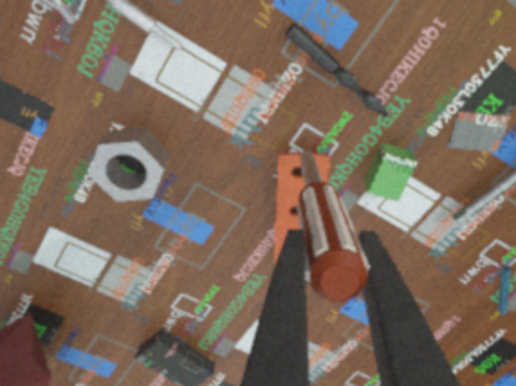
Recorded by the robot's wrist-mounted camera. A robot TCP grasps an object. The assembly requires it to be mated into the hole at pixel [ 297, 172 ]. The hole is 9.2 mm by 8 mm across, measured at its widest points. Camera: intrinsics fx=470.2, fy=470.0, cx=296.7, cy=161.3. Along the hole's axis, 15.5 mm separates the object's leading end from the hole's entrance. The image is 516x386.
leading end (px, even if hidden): (306, 156)
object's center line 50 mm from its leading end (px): (314, 185)
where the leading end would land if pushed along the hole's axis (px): (305, 144)
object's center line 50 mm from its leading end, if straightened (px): (311, 204)
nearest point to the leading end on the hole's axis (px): (298, 185)
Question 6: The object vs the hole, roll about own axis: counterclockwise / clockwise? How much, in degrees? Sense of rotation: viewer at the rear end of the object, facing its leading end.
Can't tell exactly from this view: probably between 9° clockwise and 26° counterclockwise. A closer look or another angle would help.
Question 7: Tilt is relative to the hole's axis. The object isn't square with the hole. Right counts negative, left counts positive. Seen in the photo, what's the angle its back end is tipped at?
-2°
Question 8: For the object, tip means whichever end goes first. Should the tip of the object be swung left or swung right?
It should be swung right.
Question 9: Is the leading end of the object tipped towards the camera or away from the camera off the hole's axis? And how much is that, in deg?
away, 12°
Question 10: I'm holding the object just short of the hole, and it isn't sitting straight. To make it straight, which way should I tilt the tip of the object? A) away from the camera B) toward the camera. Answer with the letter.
B
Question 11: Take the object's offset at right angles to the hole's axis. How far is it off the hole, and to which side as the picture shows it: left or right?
5.9 mm to the right
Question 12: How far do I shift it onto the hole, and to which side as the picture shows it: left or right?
5.9 mm to the left
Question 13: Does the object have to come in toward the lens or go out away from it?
out
